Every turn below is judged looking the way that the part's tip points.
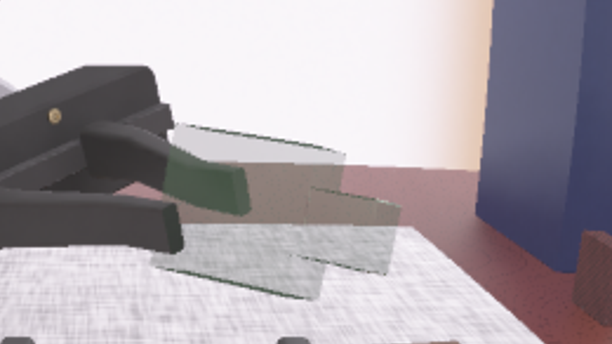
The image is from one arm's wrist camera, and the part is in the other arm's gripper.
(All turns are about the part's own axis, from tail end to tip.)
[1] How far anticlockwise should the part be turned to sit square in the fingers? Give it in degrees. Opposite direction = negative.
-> -29
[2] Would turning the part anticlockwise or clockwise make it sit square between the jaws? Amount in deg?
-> clockwise, 29 deg
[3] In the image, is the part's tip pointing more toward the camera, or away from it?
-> toward
